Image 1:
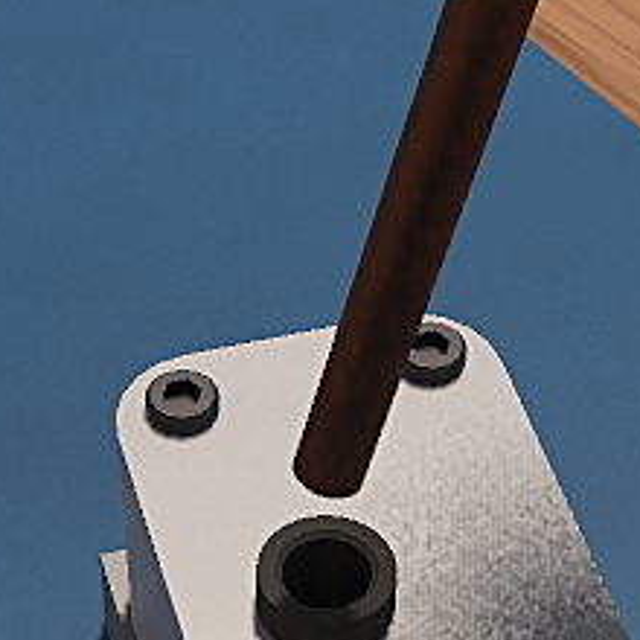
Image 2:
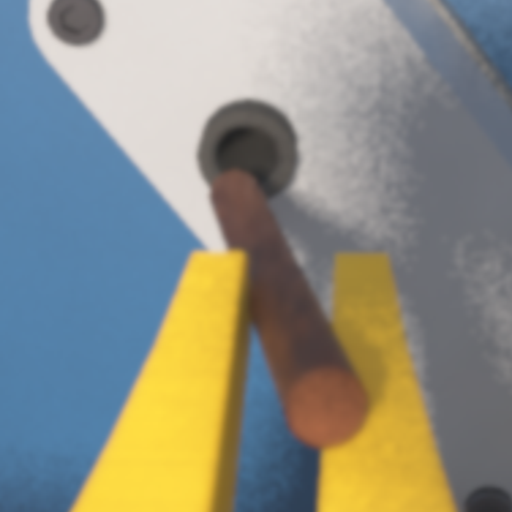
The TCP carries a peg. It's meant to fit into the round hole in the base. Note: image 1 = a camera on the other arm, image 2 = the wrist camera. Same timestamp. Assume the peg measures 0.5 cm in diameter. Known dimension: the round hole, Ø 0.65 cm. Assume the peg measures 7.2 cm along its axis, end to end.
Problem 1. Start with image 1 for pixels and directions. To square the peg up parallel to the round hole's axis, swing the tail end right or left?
Left

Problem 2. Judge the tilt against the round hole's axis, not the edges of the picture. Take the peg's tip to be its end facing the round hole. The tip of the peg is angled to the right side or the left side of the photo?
It is angled to the left side.

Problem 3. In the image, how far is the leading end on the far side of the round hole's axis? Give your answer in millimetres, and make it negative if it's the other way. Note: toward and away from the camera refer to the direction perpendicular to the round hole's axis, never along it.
-0.1

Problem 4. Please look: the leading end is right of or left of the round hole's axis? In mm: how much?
Left, 0.3 mm

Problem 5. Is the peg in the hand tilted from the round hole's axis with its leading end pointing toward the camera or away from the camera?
Toward

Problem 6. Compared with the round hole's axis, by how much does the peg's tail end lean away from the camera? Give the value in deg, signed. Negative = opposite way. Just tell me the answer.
+7

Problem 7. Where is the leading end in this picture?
[326, 476]

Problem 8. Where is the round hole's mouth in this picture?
[326, 569]

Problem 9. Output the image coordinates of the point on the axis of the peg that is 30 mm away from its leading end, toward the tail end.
[455, 105]

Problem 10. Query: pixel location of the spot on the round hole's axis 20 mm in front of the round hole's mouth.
[334, 374]

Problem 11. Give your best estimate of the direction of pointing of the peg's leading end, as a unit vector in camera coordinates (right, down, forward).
[-0.27, 0.65, 0.71]

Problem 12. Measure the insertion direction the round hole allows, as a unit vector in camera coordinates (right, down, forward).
[-0.04, 0.57, 0.82]

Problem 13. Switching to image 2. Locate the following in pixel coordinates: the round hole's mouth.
[246, 158]

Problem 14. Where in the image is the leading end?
[234, 195]

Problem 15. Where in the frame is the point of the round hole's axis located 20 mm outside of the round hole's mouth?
[226, 233]

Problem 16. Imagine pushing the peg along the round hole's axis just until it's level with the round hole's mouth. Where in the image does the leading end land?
[244, 159]

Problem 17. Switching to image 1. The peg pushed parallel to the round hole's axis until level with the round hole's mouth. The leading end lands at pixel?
[323, 569]

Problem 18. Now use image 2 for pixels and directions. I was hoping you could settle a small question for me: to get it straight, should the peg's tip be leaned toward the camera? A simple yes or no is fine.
Yes

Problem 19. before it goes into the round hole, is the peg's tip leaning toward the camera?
no

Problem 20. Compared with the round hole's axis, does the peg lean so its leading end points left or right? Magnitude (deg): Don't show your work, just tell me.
Left, 7°
